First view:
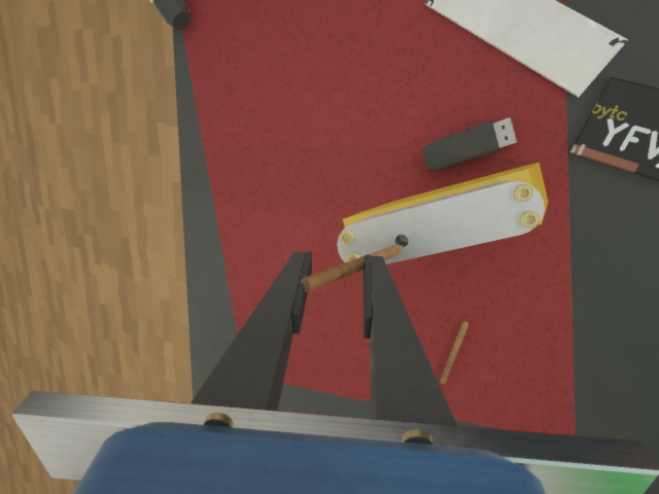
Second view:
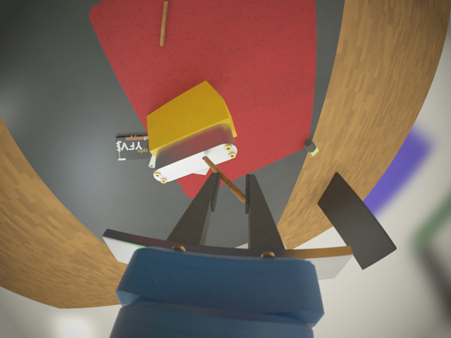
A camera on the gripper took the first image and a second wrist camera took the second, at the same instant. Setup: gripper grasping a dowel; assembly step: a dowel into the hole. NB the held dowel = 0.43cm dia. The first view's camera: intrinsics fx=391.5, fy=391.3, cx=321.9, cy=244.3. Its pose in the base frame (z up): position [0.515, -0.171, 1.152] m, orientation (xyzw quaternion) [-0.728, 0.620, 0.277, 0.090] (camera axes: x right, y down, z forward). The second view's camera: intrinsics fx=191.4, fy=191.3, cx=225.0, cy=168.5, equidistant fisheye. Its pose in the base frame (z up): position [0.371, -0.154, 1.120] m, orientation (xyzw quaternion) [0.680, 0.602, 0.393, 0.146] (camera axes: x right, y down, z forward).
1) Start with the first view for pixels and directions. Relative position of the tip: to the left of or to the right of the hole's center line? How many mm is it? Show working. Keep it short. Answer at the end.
Tip at (400, 248), hole at (401, 240)
Gap along the axis ≈ 2.3 mm
Pushed straight in, it lands at (401, 247)
Its miss has a component of 0.3 px to the left
Scale that way ≈ 2.6 px/mm
Offset = 0.3 / 2.6 = 0.1 mm
So: Left, 0.1 mm
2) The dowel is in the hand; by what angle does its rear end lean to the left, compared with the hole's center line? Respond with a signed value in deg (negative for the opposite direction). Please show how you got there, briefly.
Tip at (400, 248)
50 mm back along its center line: (305, 285)
If it were straight, that would be at (376, 281)
The difference has a component of 76.3 px to the left
At about 3.44 px/mm, that's 76.3 / 3.44 = 22.2 mm
Its rear end leans asin(22.2 / 50) = 26° that way, so its tip points to the right
So: +26
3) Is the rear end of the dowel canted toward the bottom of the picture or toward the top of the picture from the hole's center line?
Down
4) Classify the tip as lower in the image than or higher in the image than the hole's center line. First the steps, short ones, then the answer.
Tip at (400, 248), hole at (401, 240)
Gap along the axis ≈ 2.3 mm
Pushed straight in, it lands at (401, 247)
Its miss has a component of 6.5 px toward the bottom of the picture
Scale that way ≈ 2.53 px/mm
Offset = 6.5 / 2.53 = 2.6 mm
So: Lower
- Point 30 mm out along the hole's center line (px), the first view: (390, 255)
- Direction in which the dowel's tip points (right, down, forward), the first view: [0.70, -0.21, 0.68]
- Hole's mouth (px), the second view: (205, 158)
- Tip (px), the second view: (205, 158)
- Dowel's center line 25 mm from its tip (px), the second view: (222, 176)
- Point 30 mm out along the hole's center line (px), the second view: (208, 189)
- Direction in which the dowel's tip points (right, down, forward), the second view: [-0.56, -0.56, 0.61]
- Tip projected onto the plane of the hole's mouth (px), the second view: (204, 156)
